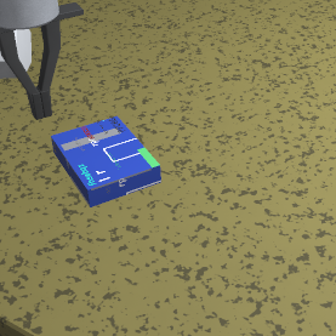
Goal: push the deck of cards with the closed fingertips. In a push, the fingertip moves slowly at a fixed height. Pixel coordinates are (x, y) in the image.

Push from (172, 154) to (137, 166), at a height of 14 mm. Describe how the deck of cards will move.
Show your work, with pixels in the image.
In the image, it goes mostly left.
The center of mass is at (104, 158).
The push's line passes below the center of mass.
Pushing left, below the center of mass, turns it clockwise.
Answer: It slides, and turns clockwise by about 20° (seen from above).
